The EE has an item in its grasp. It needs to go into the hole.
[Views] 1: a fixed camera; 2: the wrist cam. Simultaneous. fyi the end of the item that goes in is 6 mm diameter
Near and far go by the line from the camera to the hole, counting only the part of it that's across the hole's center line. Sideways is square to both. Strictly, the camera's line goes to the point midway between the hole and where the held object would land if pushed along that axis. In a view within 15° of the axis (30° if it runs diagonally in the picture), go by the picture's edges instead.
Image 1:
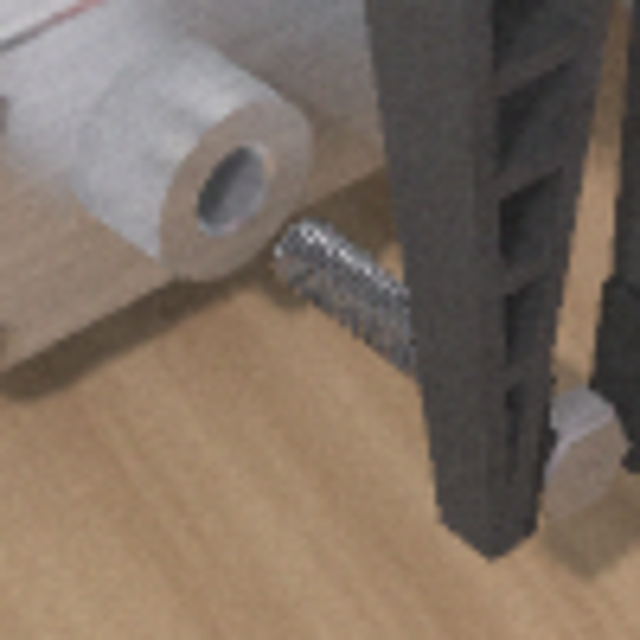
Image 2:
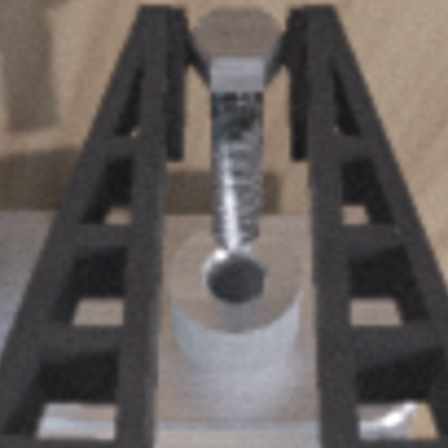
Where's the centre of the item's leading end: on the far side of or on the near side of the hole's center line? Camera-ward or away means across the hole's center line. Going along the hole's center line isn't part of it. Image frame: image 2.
far side
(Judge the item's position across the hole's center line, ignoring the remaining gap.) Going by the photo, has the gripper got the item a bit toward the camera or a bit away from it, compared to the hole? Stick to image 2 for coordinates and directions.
A bit away from the camera, 1 mm.
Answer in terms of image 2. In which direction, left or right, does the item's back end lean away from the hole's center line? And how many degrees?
0 degrees
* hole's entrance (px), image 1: x=235, y=190
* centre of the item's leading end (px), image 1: x=298, y=247
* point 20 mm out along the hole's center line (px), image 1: x=403, y=308
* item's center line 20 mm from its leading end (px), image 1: x=467, y=377
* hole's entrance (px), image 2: x=235, y=276
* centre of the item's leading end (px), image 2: x=235, y=233
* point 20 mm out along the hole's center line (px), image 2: x=234, y=180
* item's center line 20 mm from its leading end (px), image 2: x=236, y=122
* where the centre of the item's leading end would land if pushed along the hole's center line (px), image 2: x=235, y=268
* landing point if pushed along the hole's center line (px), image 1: x=234, y=202
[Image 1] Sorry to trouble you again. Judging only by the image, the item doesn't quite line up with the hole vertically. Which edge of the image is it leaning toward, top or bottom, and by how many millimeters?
Bottom, 1 mm
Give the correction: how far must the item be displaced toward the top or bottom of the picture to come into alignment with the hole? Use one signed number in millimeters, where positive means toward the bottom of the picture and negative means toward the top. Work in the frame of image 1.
-1 mm
